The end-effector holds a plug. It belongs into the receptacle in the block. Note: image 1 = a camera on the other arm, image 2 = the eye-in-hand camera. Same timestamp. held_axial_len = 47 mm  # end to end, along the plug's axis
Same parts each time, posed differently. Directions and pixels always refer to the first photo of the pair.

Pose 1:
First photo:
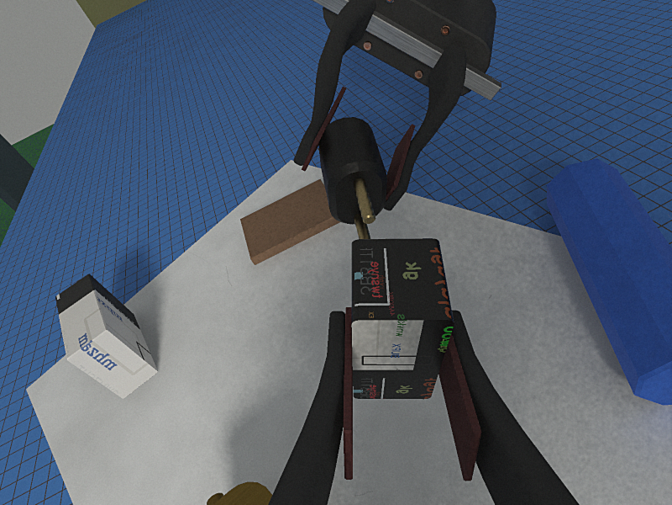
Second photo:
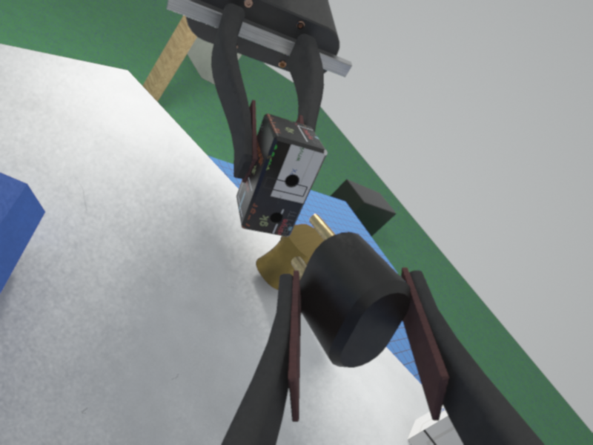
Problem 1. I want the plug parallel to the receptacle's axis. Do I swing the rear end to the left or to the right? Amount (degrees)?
right, 10.0 degrees
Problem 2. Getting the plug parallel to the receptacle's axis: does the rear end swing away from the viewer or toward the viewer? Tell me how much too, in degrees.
away, 6.0 degrees
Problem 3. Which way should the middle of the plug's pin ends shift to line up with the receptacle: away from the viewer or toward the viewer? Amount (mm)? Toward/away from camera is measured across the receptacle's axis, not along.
toward, 1.4 mm
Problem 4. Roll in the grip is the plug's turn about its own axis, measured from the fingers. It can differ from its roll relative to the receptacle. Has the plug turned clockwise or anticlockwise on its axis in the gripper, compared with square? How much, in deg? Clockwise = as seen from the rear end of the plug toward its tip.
clockwise, 25.7 degrees
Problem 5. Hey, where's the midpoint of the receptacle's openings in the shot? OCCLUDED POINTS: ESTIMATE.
[384, 291]
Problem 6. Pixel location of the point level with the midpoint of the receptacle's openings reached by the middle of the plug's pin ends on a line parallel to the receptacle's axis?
[371, 295]

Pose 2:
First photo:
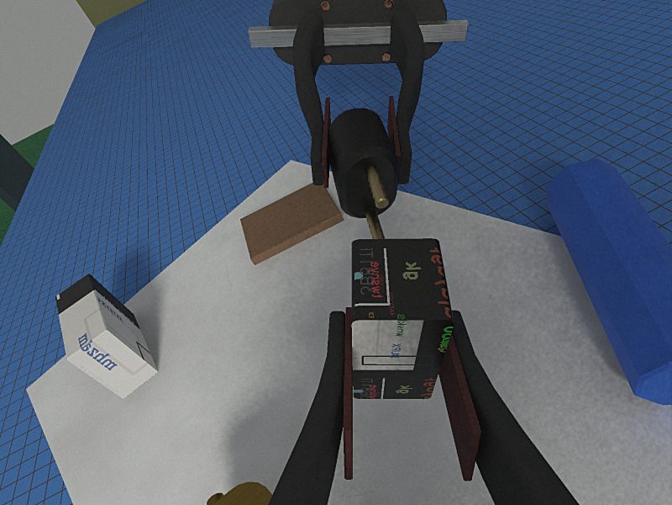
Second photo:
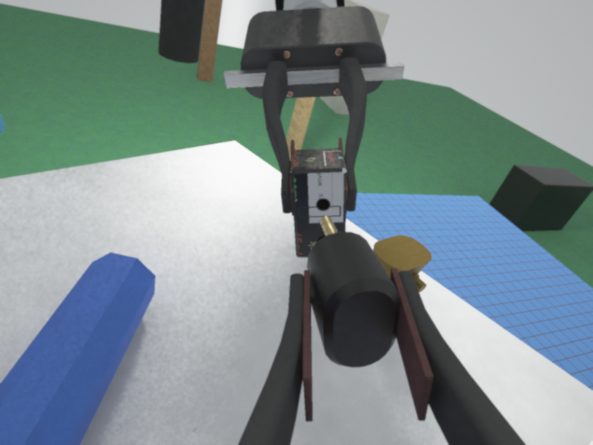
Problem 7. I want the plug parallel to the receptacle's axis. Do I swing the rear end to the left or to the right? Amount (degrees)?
right, 10.3 degrees
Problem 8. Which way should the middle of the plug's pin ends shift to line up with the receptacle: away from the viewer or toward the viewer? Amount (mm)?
away, 5.4 mm
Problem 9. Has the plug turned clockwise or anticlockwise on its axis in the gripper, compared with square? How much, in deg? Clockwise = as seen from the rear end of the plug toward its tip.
0.0 degrees
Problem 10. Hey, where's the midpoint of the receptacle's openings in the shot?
[384, 291]
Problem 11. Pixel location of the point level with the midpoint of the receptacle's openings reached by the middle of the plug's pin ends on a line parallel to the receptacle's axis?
[385, 281]

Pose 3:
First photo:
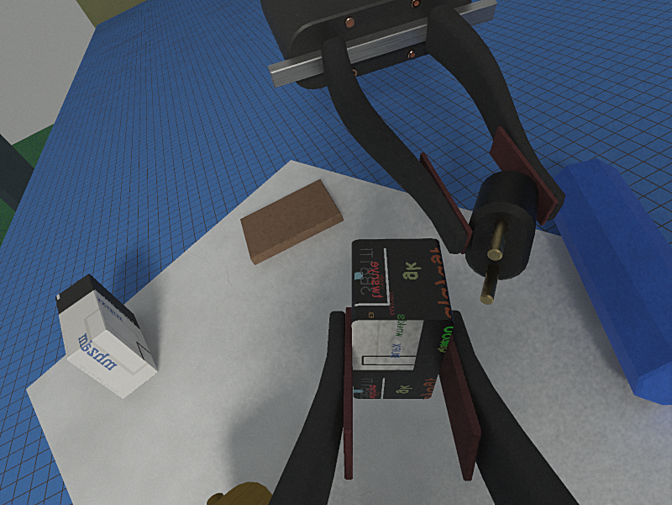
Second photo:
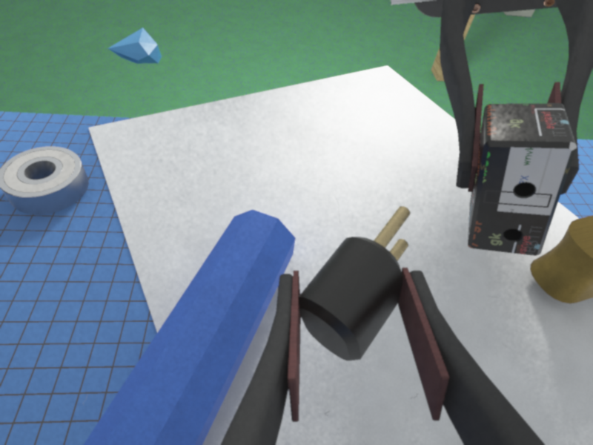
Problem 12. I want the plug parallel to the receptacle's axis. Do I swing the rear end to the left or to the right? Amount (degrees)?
left, 18.2 degrees
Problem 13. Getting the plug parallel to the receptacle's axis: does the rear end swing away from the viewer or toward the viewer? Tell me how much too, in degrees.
toward, 16.3 degrees
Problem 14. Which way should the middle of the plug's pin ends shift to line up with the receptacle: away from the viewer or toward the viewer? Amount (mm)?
toward, 11.7 mm
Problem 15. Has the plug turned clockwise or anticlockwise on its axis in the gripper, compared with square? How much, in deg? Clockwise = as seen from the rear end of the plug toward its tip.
anticlockwise, 10.4 degrees
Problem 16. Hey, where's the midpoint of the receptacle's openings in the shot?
[384, 291]
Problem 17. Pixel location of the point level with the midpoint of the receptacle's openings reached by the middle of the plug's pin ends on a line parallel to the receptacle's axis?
[495, 298]

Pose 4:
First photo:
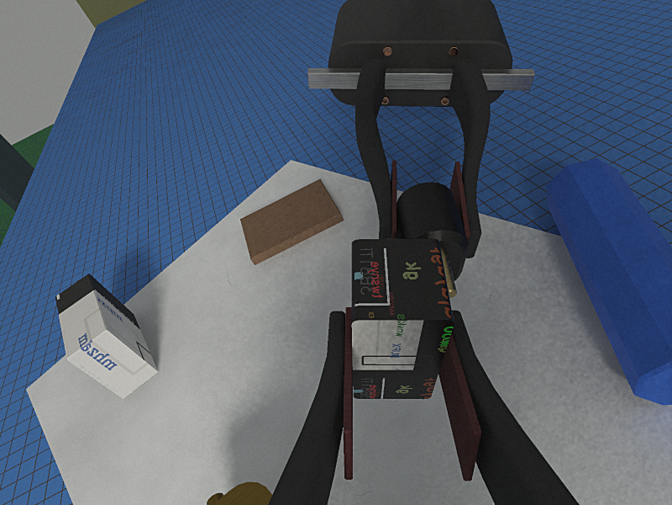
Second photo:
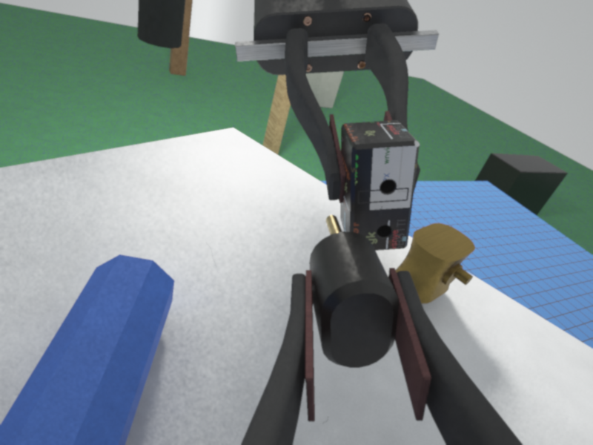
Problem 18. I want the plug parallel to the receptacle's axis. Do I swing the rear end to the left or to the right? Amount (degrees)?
right, 3.1 degrees
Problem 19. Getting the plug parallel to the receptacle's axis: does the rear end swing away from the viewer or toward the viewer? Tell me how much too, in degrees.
away, 0.7 degrees
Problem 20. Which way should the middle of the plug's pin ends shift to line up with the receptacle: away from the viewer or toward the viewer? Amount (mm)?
toward, 14.9 mm
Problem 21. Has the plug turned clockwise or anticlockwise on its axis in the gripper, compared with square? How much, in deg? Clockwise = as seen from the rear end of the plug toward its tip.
0.0 degrees
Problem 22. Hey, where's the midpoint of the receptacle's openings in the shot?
[384, 291]
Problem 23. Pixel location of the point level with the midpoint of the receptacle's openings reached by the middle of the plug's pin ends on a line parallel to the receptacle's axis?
[445, 312]

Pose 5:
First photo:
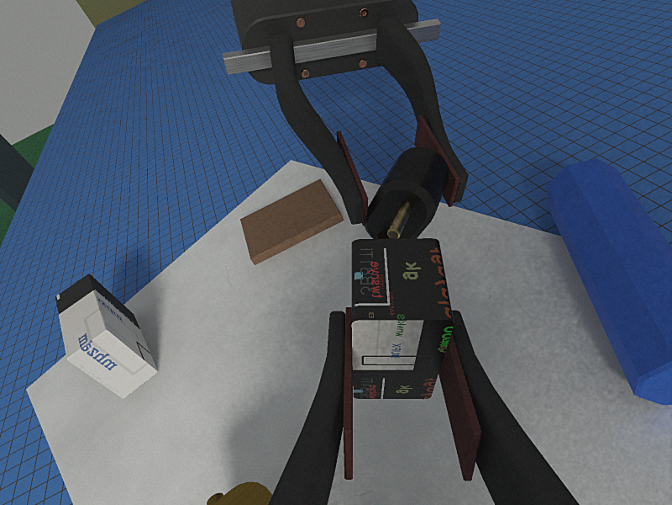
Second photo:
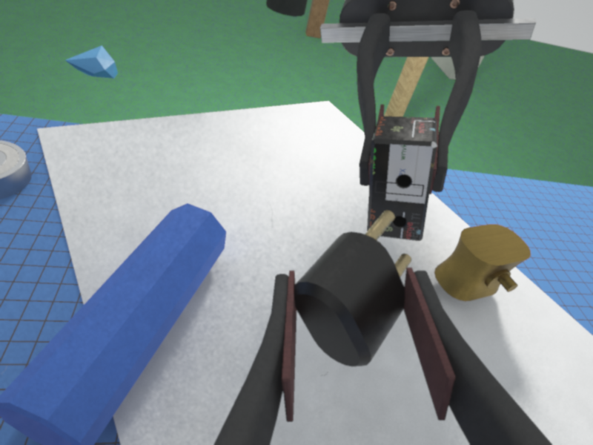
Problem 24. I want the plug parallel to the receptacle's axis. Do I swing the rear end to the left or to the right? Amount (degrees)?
left, 20.3 degrees
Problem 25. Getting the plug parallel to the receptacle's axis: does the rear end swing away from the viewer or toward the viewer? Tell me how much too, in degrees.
toward, 8.4 degrees
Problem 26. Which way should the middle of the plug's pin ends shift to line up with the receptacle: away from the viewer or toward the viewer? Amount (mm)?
toward, 2.9 mm
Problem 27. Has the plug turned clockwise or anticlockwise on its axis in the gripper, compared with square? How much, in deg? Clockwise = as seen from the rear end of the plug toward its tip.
anticlockwise, 28.4 degrees
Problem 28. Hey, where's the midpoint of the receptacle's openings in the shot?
[384, 291]
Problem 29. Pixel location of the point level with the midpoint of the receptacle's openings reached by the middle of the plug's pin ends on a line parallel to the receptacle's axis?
[383, 297]
